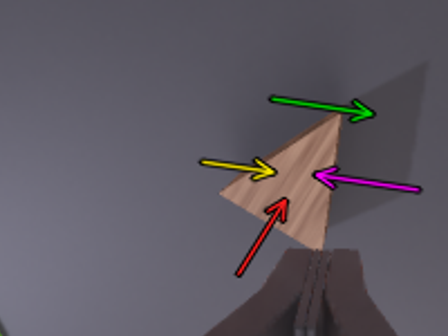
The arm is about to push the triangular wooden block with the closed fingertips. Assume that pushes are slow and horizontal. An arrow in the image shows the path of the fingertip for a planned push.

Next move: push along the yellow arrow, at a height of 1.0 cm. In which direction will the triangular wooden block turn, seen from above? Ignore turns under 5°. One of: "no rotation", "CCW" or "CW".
CCW
